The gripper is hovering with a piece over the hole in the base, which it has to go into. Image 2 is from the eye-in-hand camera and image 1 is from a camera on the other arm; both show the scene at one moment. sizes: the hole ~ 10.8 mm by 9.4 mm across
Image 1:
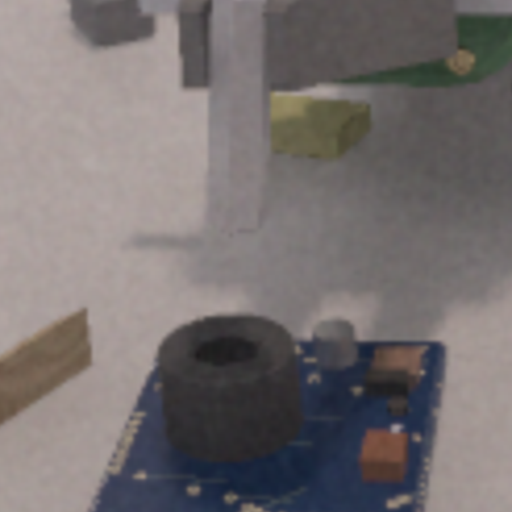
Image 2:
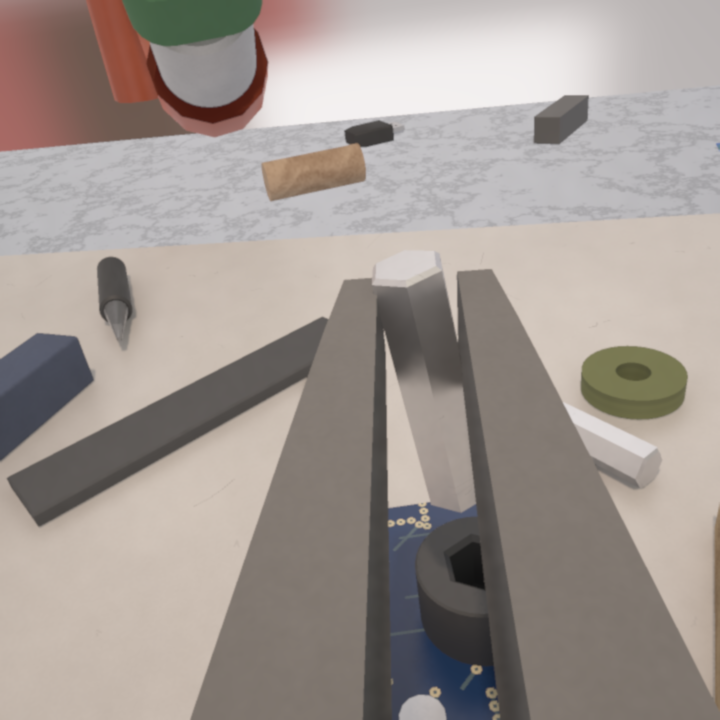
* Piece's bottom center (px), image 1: (236, 222)
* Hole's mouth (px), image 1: (225, 346)
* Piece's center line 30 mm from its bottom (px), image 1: (241, 39)
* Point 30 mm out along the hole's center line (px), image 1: (206, 163)
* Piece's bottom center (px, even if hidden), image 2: (459, 491)
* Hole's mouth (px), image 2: (479, 561)
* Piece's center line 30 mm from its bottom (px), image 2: (419, 324)
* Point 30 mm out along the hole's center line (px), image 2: (472, 420)
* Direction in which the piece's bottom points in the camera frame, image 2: [0.24, 0.82, 0.52]
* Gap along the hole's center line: 19.1 mm
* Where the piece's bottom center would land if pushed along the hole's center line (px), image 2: (464, 577)
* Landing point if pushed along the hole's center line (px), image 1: (248, 337)

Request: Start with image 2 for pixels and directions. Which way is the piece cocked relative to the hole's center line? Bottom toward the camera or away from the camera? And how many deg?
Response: Away, 1°

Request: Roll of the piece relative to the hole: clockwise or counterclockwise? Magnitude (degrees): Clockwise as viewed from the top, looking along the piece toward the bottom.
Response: Clockwise, 7°

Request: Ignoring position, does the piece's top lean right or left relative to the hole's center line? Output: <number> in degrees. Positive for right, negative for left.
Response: -7

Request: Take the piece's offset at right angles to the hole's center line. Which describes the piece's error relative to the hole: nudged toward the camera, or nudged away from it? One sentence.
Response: It's nudged toward the camera.

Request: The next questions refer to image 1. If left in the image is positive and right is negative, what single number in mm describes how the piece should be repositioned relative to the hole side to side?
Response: +3.7 mm

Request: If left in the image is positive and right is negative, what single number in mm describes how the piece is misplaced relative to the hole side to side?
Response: -3.7 mm

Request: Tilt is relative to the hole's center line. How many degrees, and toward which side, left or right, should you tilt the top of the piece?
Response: 7 degrees, left

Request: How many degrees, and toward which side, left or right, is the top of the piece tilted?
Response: 7 degrees, right
